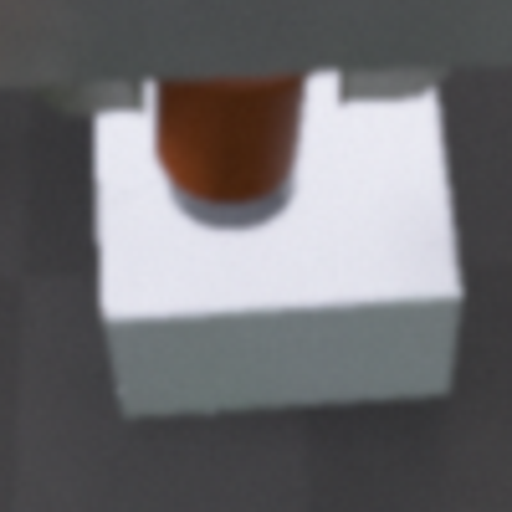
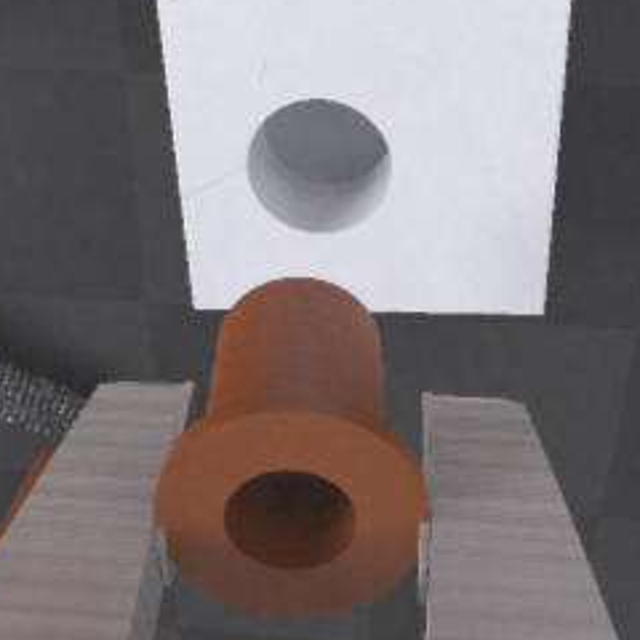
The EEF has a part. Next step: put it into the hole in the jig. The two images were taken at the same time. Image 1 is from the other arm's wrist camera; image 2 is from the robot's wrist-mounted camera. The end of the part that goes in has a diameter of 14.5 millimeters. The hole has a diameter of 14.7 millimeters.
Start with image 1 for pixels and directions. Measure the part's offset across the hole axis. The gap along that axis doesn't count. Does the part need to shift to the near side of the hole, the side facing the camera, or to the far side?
far

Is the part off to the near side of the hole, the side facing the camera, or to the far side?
near

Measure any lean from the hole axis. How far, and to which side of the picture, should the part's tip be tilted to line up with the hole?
5° to the right
